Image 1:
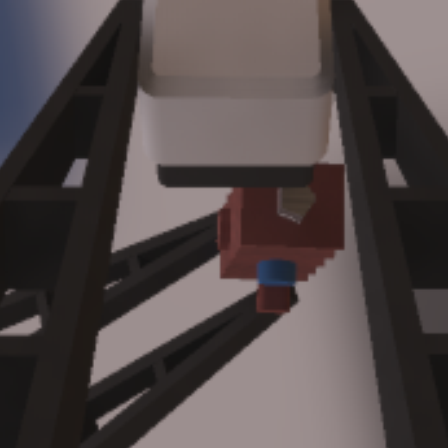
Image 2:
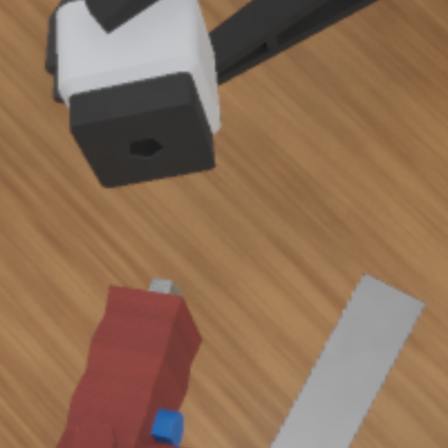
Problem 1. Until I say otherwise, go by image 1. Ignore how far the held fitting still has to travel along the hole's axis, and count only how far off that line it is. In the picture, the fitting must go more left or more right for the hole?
More left
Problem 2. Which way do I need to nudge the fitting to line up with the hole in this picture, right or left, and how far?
Left, 9.1 mm
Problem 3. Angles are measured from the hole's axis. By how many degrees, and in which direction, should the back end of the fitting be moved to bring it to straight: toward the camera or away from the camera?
19°, toward the camera
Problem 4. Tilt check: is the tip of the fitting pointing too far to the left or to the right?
right
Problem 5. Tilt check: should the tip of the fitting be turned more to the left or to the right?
left
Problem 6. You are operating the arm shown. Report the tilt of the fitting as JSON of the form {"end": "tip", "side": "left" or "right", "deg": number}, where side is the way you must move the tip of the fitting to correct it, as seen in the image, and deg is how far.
{"end": "tip", "side": "left", "deg": 6}
